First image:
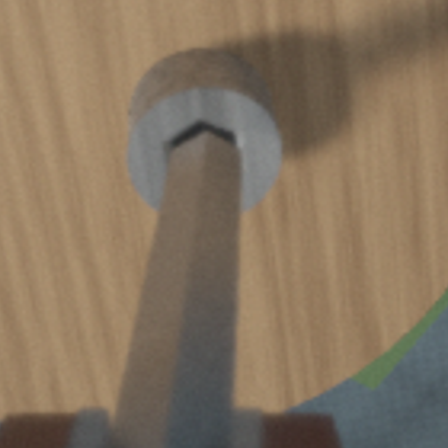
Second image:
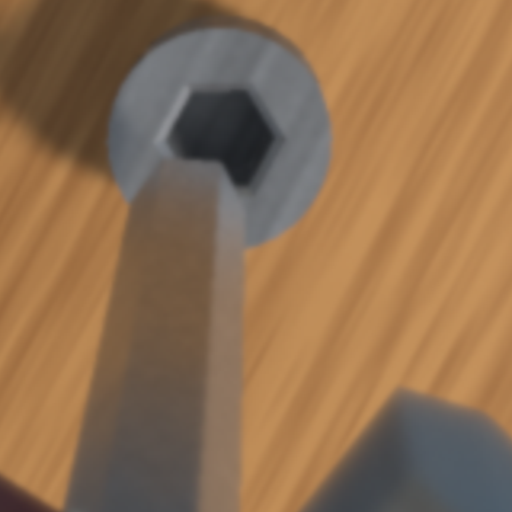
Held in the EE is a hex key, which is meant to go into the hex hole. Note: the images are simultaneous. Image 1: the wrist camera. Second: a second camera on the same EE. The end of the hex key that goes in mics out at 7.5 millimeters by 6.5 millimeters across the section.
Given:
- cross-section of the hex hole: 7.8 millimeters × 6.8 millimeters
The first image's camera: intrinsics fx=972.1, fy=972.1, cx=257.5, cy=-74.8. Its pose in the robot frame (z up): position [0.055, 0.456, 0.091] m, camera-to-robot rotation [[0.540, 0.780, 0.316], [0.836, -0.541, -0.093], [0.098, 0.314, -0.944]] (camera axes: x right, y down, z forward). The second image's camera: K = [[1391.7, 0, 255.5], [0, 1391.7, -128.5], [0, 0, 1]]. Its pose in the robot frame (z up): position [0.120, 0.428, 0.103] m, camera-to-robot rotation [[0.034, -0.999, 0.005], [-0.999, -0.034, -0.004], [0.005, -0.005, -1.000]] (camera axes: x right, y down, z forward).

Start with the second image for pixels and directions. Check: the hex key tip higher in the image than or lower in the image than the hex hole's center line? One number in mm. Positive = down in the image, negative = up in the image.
2.8
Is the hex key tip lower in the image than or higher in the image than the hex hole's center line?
lower
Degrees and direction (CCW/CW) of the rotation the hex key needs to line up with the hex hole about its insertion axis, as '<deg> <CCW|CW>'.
6.4 CCW
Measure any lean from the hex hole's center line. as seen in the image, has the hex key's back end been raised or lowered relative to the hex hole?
it's been lowered.
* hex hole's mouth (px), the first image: (205, 157)
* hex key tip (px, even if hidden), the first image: (207, 167)
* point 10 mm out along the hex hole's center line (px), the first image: (210, 216)
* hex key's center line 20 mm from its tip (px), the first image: (193, 282)
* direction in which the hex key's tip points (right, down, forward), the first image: [0.00, -0.17, 0.99]
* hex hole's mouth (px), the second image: (220, 140)
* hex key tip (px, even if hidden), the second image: (188, 204)
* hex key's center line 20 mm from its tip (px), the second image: (169, 366)
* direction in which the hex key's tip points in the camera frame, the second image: [0.00, -0.17, 0.99]
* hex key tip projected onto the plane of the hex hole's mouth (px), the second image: (192, 180)
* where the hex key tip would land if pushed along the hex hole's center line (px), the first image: (204, 127)
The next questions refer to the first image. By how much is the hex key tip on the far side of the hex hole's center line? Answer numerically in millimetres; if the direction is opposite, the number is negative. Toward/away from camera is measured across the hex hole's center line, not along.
-3.4
